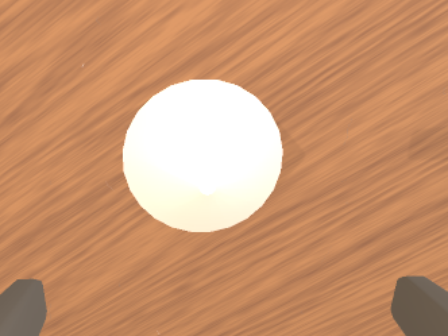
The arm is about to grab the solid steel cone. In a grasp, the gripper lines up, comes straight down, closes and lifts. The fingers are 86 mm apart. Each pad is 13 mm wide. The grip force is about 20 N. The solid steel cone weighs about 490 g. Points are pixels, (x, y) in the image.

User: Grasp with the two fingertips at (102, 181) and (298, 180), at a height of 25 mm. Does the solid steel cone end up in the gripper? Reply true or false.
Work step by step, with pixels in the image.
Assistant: Way in: clear.
The fingers overlap it by 9 mm from their tips.
They meet a corner or a slope.
That's too steep for friction to hold.
Answer: false
